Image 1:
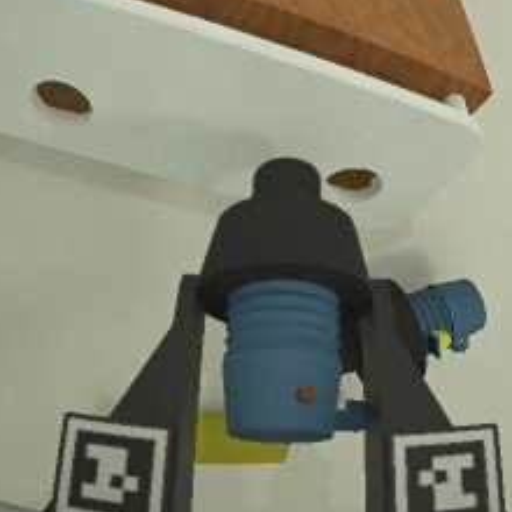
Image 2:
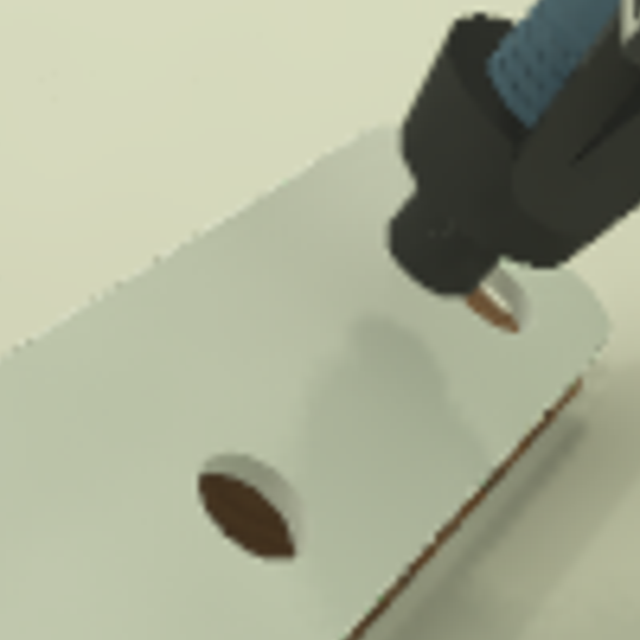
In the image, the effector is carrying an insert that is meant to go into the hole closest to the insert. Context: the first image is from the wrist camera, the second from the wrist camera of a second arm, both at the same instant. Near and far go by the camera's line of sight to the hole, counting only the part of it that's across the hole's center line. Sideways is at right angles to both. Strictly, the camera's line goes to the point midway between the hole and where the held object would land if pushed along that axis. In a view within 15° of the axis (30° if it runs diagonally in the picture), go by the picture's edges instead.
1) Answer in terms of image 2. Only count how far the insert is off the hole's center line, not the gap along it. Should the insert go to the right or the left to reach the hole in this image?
The right
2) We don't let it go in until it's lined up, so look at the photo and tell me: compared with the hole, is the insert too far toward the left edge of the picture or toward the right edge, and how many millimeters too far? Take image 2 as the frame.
Toward the left edge, 9 mm
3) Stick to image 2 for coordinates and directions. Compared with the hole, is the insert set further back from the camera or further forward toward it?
Further forward
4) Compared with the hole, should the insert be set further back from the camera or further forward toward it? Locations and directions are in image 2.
Further back
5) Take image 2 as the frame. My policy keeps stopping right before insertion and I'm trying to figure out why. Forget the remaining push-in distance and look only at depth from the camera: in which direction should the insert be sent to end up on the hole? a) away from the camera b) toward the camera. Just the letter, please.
a
